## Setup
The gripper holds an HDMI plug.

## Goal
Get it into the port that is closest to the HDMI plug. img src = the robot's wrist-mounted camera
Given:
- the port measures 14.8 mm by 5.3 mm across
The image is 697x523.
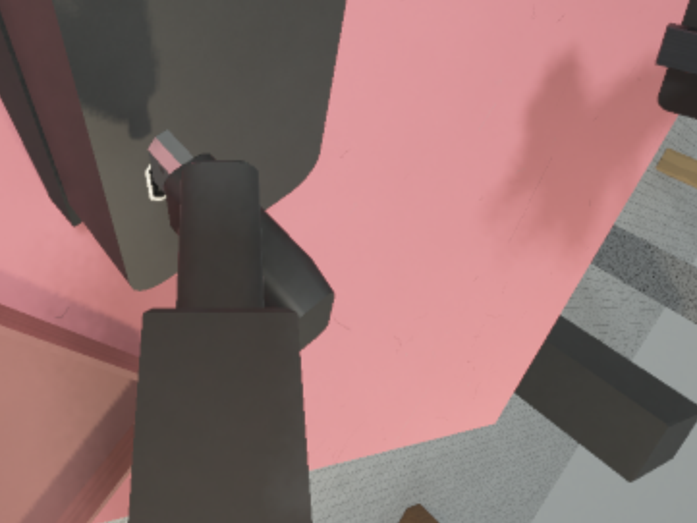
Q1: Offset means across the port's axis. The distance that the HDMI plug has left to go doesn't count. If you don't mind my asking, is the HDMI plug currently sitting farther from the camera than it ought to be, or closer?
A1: closer
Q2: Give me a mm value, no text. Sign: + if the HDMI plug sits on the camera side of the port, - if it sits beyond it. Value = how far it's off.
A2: 15.8
